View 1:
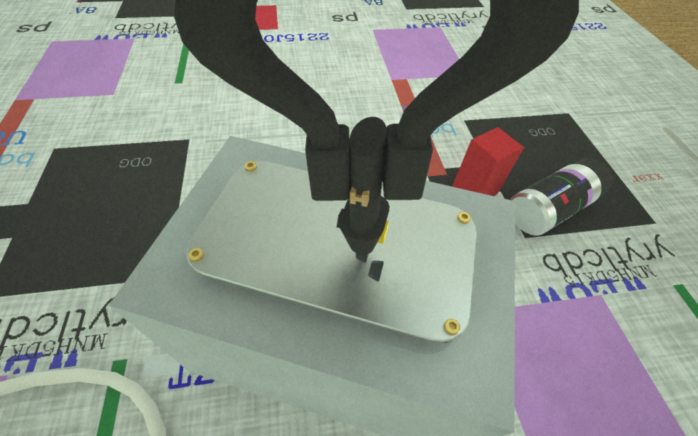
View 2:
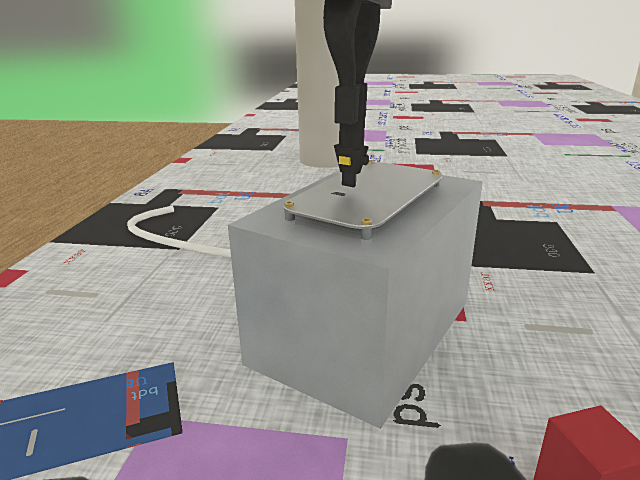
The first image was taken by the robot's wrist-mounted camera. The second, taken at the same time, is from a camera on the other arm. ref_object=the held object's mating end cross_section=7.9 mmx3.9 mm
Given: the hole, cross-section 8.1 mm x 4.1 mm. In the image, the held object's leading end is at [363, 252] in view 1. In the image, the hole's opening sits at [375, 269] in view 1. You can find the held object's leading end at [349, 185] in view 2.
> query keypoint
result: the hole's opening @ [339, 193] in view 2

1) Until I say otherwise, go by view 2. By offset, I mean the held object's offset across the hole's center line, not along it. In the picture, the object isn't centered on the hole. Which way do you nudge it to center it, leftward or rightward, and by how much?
Leftward, 6 mm
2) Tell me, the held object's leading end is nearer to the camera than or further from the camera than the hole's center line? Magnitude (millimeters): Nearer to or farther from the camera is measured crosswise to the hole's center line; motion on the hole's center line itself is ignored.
3 mm further
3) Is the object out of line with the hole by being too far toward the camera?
No
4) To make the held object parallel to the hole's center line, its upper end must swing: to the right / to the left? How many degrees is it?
2° left
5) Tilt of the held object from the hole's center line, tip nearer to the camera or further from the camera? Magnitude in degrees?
3° nearer
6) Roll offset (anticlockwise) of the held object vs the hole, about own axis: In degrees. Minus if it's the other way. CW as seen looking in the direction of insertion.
0
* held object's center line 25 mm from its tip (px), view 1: [365, 205]
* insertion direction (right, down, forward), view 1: [-0.04, 0.60, 0.80]
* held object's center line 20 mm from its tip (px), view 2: [351, 147]
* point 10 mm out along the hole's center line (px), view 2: [339, 175]
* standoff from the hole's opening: 3 mm
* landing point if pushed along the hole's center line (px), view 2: [349, 191]
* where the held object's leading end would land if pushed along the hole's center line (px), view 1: [362, 257]
